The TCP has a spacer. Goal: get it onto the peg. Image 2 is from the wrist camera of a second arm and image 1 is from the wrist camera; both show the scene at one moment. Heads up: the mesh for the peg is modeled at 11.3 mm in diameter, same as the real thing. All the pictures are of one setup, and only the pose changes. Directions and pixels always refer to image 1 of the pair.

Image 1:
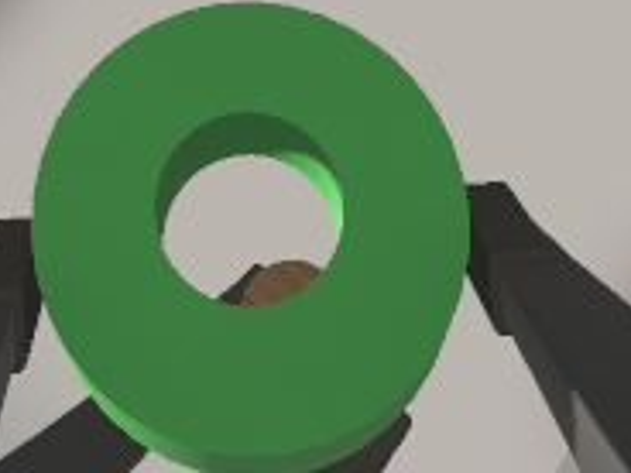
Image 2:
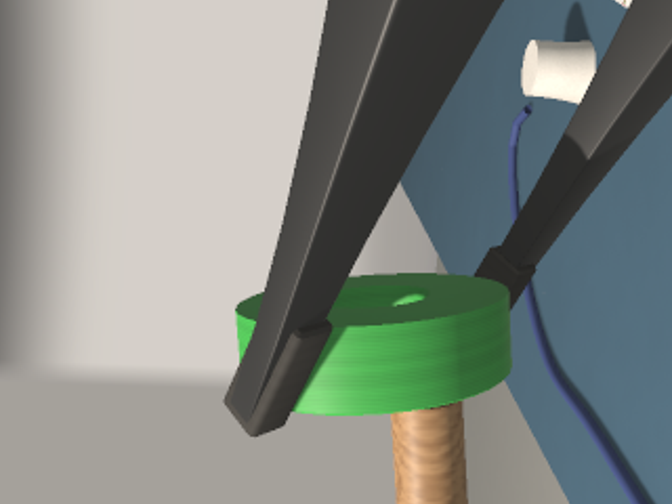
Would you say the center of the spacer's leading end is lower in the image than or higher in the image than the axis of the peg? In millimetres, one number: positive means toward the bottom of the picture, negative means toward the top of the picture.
-6.1
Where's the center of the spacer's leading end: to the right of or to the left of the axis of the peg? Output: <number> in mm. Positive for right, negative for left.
-4.3
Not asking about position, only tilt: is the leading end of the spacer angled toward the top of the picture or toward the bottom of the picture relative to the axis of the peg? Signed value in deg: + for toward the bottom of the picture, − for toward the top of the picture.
0
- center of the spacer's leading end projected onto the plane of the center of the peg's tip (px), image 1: [250, 256]

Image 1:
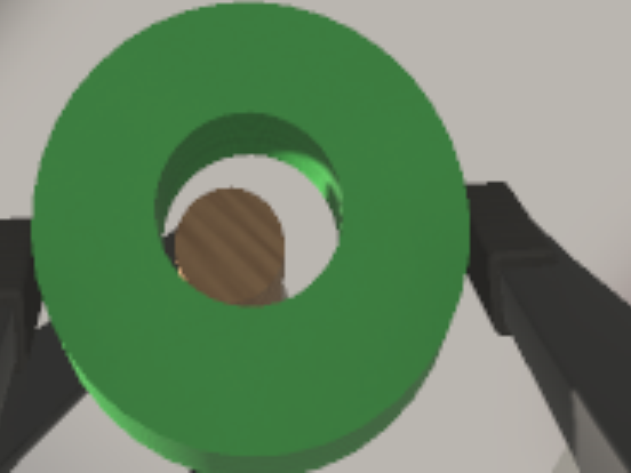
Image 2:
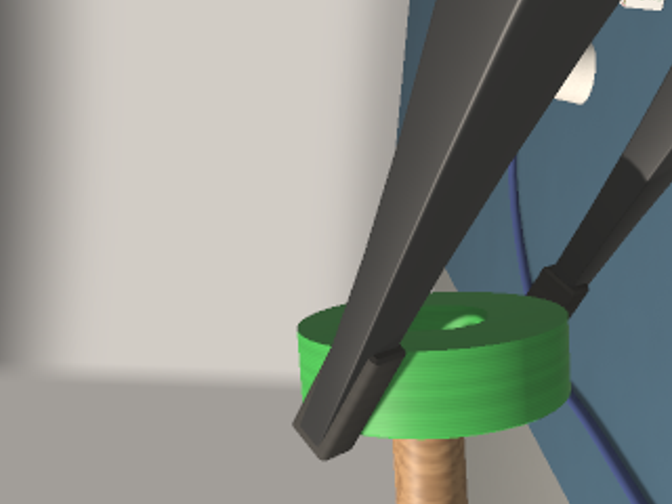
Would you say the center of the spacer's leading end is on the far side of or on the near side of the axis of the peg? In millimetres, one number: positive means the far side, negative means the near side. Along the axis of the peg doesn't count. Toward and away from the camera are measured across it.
-0.2
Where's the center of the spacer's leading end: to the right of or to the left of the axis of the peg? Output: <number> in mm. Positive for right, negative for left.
+2.1
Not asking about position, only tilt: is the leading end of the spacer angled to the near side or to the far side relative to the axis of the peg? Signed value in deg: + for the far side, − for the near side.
0
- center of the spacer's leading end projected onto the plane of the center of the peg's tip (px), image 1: [250, 244]

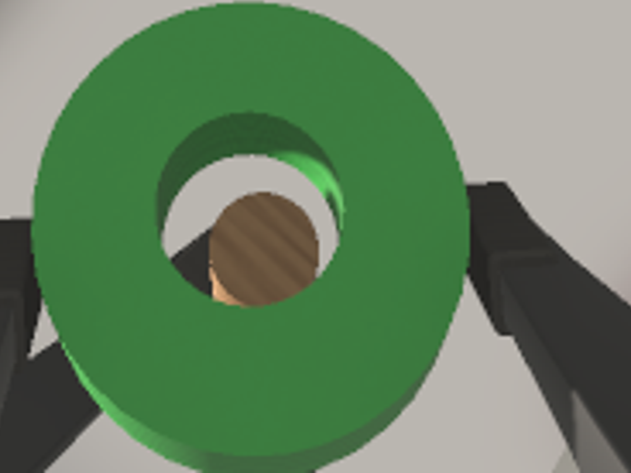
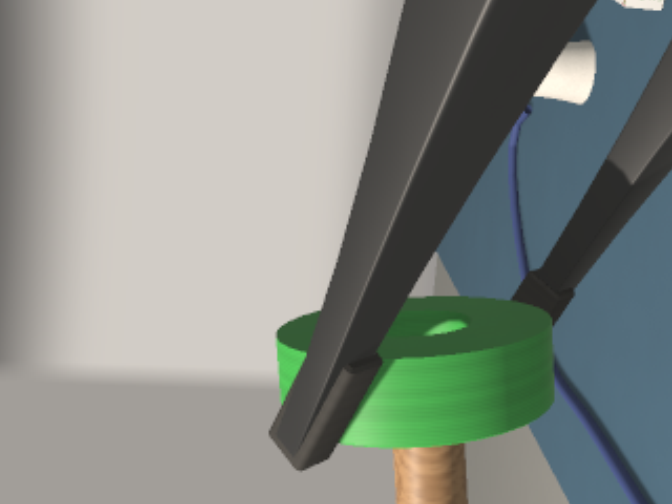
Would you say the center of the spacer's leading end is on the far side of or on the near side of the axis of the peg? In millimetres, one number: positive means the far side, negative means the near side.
+0.5
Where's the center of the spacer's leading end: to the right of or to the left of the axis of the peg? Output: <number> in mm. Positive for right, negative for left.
-1.4
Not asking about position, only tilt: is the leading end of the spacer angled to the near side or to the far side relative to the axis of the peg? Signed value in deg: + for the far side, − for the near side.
0
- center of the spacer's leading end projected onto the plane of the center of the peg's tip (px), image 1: [250, 244]

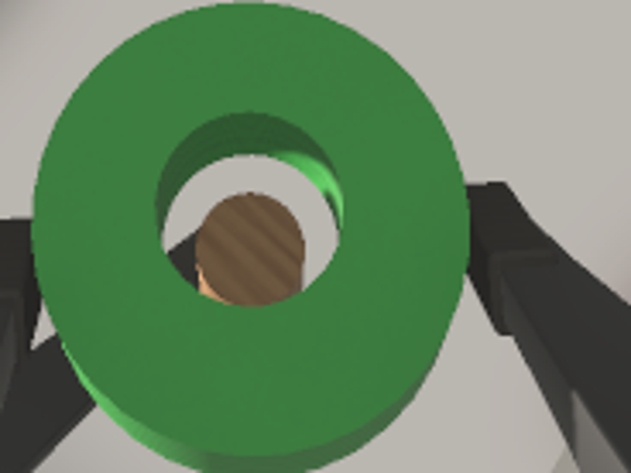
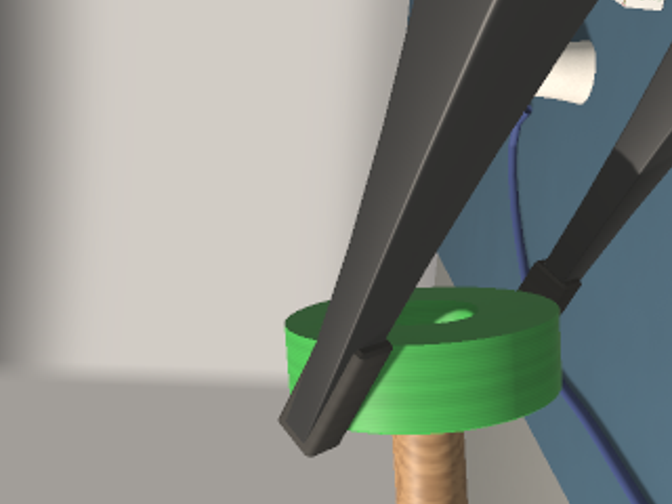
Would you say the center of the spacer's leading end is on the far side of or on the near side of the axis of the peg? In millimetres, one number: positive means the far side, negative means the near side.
0.0
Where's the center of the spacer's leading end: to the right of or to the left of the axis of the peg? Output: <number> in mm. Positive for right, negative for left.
0.0
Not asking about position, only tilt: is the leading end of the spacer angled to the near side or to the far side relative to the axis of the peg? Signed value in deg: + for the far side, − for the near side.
0
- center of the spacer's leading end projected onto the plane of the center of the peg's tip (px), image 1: [250, 248]

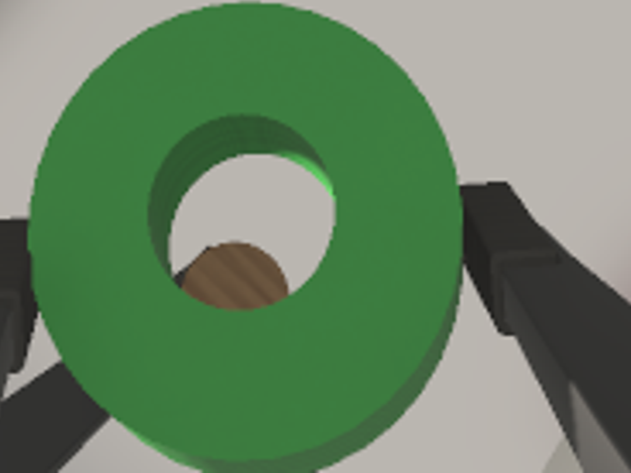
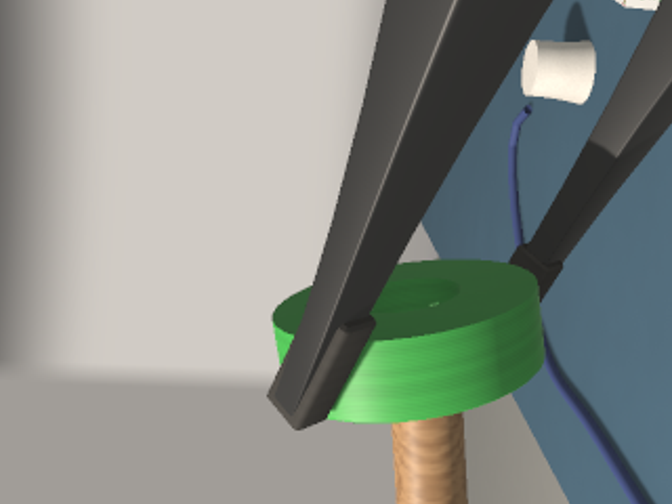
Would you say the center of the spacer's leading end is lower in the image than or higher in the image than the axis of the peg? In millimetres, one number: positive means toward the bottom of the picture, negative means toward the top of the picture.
-4.4
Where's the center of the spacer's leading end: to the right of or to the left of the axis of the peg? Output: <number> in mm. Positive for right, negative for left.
+2.3
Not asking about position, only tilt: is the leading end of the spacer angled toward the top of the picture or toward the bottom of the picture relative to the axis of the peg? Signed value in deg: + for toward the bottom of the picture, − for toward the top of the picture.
-1
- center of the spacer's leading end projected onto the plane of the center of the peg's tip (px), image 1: [256, 254]
